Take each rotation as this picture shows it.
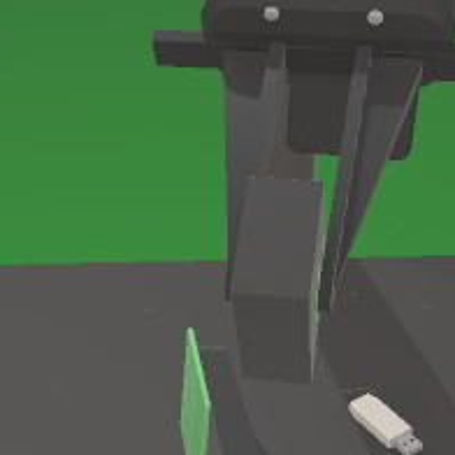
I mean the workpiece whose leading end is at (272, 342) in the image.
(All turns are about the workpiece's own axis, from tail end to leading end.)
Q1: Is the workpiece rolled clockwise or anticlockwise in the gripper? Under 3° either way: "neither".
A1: neither
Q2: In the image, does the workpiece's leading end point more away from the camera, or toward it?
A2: Toward
